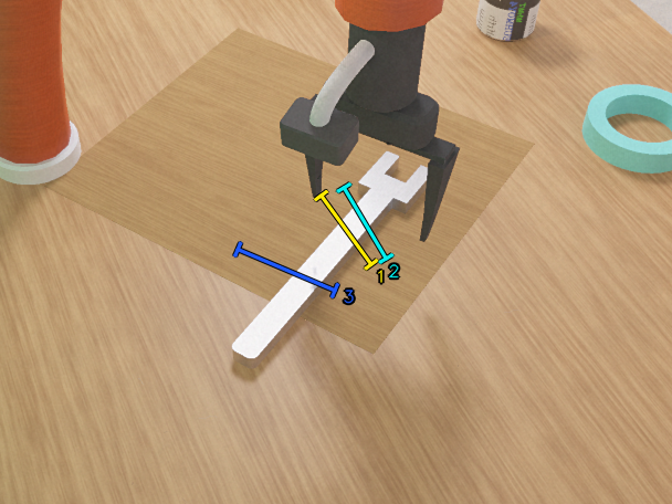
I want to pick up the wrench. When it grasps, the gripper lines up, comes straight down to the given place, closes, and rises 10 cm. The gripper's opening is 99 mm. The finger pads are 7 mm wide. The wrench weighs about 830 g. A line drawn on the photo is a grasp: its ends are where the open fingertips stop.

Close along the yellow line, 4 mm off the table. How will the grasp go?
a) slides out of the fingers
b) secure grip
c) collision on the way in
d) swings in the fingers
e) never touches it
d
